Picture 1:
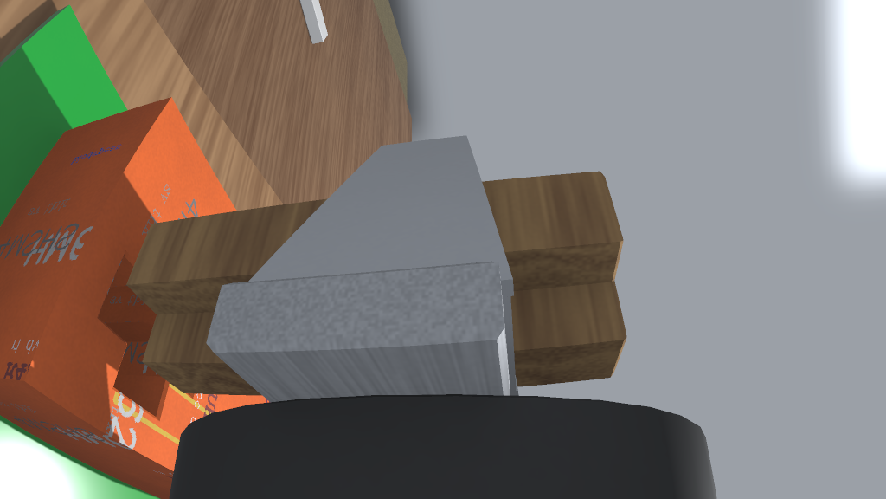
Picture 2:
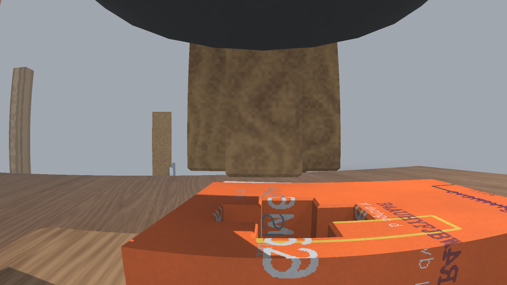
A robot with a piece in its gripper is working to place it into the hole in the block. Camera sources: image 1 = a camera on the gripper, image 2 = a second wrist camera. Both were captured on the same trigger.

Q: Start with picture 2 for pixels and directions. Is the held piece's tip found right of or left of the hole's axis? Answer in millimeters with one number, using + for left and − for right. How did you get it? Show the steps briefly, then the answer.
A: Tip at [263, 168], hole at [291, 212]
Gap along the axis ≈ 10.4 mm
Pushed straight in, it lands at [263, 210]
Its miss has a component of 27.5 px left
Scale that way ≈ 4.1 px/mm
Offset = 27.5 / 4.1 = 6.7 mm
So: 6.7

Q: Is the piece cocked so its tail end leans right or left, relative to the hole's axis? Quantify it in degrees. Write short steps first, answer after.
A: Tip at [263, 168]
20 mm back along its center line: [263, 87]
If it were straight, that would be at [263, 87]
The difference has a component of 0.0 px right
At about 4.06 px/mm, that's 0.0 / 4.06 = 0.0 mm
Its tail end leans asin(0.0 / 20) = 0° that way
So: 0°

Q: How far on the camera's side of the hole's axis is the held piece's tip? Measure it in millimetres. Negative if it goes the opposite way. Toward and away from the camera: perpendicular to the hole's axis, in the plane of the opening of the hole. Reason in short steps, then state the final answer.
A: Picture 2: tip at [263, 168], hole at [291, 212]
Picture 1: tip at [182, 303], hole at [159, 331]
Let g be the gap along the axis, d the offset away from picture 2's camera, and s the offset to the right in picture 2
s ≈ -6.7 mm
In picture 2 it looks 10.6 mm out along the axis: 0.97 g + 0.25 d + 0.01 s = 10.6
In picture 1 it looks -5.7 mm across the axis (down is positive): -0.84 d + 0.55 s = -5.7
Solving: g = 10.4 mm, d = 2.4 mm
So: -2.4

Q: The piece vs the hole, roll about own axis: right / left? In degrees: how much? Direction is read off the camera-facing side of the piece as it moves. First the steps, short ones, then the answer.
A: Across its tip, its midline runs from [197, 168] to [330, 168]
Matched to the hole, that would run from [197, 167] to [330, 168]
So it's rolled about 2° right
So: Right, 2°

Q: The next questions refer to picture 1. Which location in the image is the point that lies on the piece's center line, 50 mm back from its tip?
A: [417, 287]

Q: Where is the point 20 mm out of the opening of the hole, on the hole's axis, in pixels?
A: [232, 329]

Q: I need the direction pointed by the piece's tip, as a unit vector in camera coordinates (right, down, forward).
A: [-0.99, 0.09, 0.12]

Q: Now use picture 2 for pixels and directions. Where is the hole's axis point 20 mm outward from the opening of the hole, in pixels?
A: [291, 128]

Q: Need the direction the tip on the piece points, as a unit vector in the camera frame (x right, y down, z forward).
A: [0.00, 1.00, 0.01]

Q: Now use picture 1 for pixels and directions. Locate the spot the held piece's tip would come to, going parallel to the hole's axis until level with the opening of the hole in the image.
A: [146, 305]

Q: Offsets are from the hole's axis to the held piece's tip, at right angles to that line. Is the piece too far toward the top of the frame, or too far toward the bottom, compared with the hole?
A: Too far toward the top

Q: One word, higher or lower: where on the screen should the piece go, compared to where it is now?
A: lower

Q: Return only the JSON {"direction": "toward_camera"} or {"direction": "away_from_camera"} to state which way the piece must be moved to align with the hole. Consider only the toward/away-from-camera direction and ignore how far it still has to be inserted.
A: {"direction": "away_from_camera"}

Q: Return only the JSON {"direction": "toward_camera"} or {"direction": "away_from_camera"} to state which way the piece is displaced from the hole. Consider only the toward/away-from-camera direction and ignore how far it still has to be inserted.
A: {"direction": "toward_camera"}
